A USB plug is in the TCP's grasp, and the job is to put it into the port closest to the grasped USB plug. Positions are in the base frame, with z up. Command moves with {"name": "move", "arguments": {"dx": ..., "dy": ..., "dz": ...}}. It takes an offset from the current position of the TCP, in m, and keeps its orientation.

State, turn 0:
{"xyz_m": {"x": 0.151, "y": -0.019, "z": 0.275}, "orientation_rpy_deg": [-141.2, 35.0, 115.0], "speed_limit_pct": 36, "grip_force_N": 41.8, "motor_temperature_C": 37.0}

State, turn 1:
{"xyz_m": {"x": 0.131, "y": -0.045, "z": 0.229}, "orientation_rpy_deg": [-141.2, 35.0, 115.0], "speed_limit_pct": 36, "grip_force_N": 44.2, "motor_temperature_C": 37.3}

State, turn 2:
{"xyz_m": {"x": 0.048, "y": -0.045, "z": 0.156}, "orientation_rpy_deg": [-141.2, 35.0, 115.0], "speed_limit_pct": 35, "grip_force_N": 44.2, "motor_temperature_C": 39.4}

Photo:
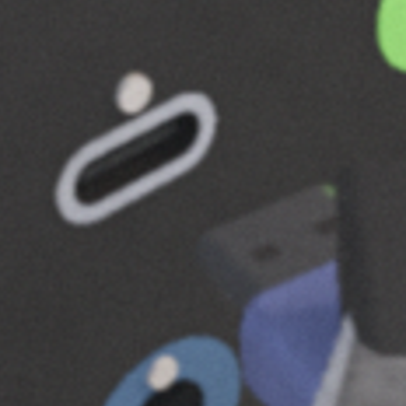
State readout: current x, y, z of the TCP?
{"x": 0.048, "y": -0.045, "z": 0.156}
